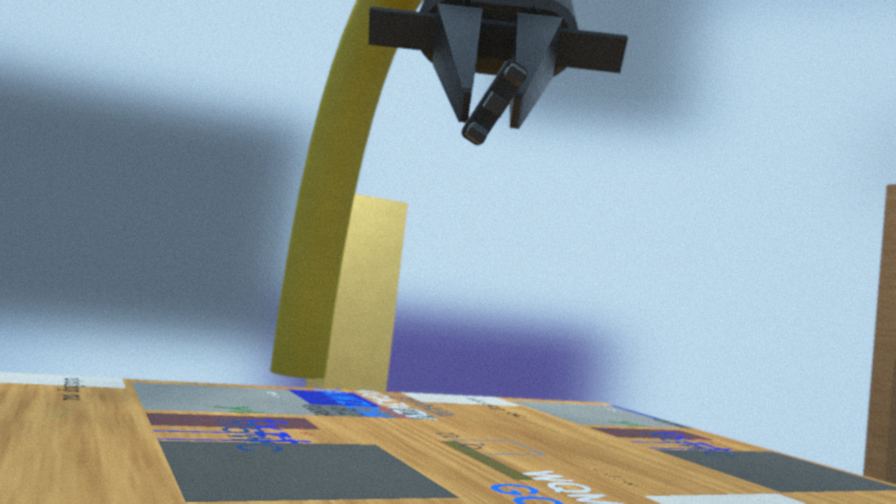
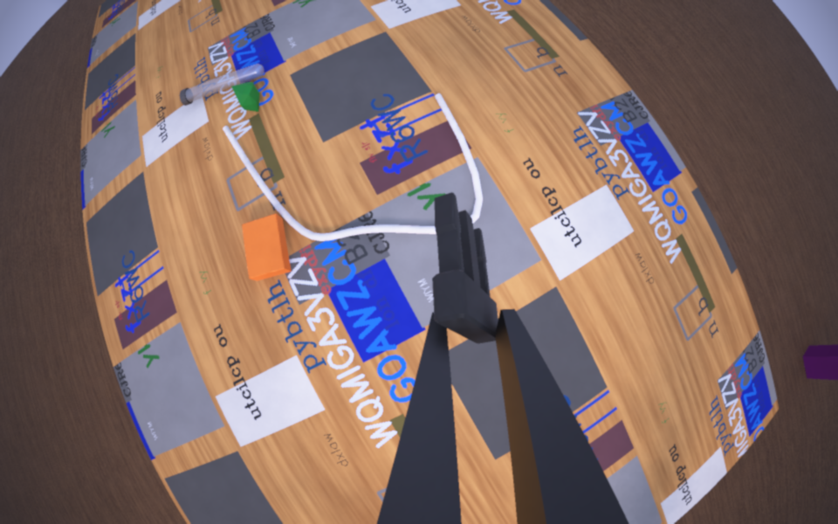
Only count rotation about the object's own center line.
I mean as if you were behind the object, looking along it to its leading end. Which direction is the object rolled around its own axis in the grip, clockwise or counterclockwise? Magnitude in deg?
counterclockwise, 26.9°
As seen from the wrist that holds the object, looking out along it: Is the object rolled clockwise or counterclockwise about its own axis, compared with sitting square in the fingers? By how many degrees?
counterclockwise, 26.9°
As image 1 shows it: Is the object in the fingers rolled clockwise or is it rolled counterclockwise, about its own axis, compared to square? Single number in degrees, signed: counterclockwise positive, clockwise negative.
-26.9
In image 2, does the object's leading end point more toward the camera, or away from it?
away
